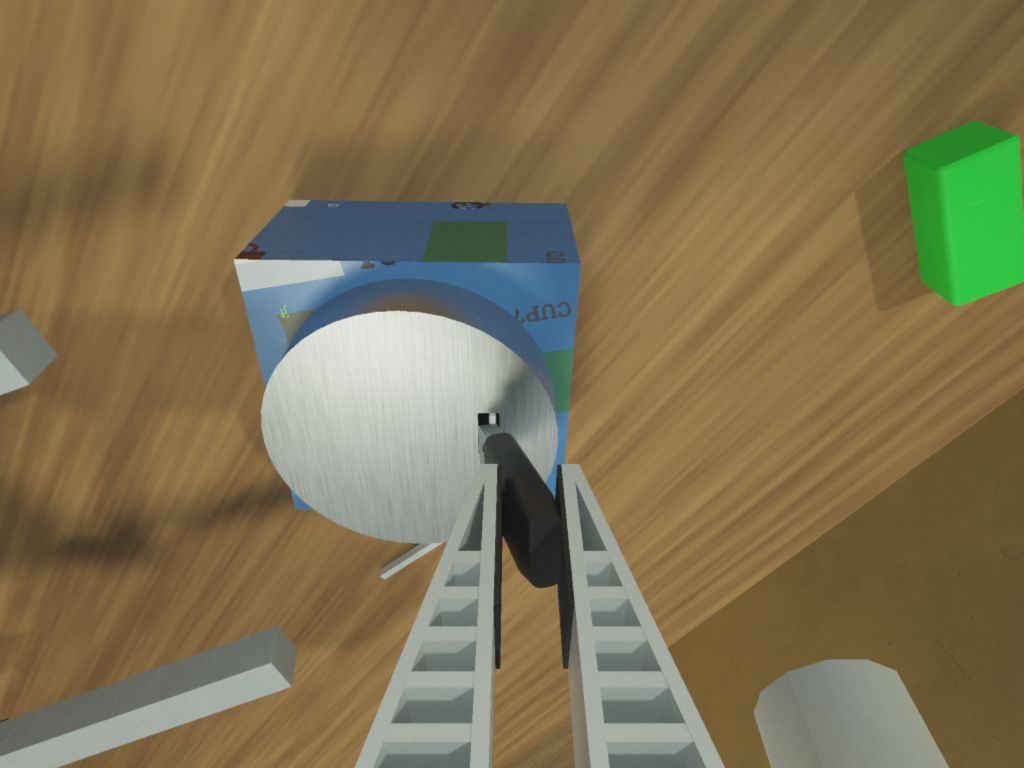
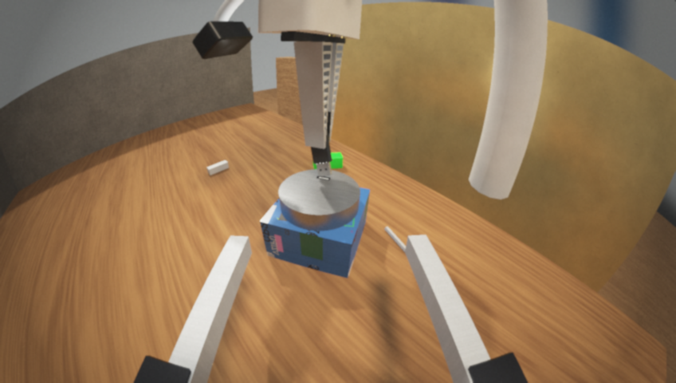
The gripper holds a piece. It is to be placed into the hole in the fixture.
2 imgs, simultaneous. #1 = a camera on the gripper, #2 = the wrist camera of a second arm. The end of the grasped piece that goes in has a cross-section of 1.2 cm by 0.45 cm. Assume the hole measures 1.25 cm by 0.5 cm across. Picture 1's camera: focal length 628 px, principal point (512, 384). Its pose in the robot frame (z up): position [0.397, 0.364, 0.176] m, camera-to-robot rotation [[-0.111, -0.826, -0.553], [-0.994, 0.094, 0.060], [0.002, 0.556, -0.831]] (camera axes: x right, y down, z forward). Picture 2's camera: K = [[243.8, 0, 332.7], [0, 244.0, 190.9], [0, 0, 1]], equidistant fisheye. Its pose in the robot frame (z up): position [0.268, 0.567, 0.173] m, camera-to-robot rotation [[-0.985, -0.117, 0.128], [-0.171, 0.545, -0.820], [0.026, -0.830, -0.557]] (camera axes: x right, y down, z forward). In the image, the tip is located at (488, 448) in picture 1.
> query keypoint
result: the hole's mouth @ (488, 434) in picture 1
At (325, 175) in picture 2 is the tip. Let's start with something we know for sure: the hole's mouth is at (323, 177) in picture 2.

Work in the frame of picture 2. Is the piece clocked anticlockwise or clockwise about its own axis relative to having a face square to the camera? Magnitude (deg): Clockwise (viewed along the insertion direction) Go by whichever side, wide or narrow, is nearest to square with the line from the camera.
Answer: Hard to tell from this view: probably between 46 deg clockwise and 11 deg clockwise. I'd look again from closer, or from another side.
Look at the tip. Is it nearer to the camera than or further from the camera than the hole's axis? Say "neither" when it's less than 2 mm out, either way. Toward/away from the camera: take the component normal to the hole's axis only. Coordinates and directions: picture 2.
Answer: neither
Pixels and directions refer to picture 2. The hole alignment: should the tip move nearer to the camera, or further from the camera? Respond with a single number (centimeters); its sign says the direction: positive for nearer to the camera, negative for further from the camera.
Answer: -0.05
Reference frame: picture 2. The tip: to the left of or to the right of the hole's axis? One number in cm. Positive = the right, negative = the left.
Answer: 0.16
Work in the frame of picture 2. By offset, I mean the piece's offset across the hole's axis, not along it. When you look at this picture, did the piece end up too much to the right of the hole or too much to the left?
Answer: right
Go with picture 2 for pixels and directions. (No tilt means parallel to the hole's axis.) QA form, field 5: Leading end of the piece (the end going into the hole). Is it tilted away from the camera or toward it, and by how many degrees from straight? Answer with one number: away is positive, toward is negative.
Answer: -19°
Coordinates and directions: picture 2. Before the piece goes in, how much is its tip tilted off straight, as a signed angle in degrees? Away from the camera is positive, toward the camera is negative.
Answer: -19°
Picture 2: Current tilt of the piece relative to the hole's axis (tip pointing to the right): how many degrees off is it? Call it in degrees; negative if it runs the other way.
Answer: 10
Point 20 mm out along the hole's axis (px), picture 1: (485, 493)
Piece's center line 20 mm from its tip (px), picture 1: (509, 486)
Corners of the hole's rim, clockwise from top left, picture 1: (477, 412), (499, 413), (499, 454), (478, 454)
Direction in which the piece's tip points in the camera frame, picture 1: [-0.25, -0.29, 0.92]
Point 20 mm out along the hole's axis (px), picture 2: (323, 158)
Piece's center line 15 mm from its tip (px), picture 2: (322, 159)
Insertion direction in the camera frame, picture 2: [-0.03, 0.83, 0.56]
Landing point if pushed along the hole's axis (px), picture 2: (325, 178)
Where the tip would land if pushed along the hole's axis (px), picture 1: (488, 439)
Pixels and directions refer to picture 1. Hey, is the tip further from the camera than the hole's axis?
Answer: Yes
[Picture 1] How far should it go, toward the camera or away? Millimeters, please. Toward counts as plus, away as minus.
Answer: +1.6 mm
